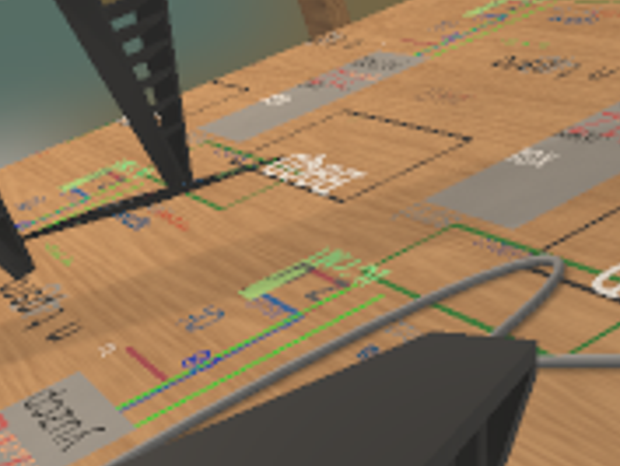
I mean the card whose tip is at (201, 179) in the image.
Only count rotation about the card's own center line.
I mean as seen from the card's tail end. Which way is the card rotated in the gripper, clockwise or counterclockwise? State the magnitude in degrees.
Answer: 11 degrees counterclockwise

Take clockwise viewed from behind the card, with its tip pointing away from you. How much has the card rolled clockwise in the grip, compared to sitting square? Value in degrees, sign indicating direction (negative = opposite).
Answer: -11

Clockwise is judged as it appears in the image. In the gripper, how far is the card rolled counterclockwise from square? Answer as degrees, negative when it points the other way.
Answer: -11
